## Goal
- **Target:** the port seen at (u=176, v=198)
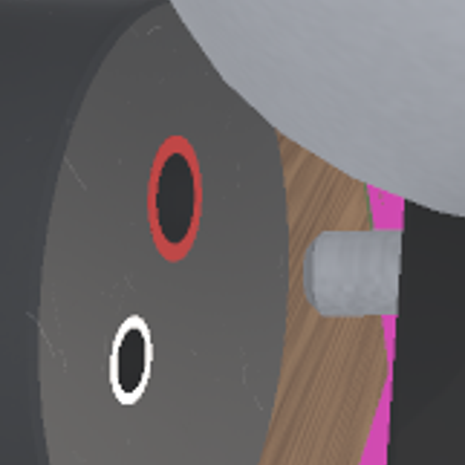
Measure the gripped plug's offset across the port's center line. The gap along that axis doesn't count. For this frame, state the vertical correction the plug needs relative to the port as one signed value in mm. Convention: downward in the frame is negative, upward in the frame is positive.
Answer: +8.4 mm

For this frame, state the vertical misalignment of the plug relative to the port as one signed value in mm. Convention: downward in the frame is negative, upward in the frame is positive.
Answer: -8.4 mm

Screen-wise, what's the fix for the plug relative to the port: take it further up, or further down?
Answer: Take it further up on the screen.

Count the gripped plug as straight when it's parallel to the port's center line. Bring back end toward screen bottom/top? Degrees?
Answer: Toward screen bottom, 3°

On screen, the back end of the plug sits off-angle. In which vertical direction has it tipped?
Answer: Up

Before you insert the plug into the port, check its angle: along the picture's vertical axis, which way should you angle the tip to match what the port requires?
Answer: Up
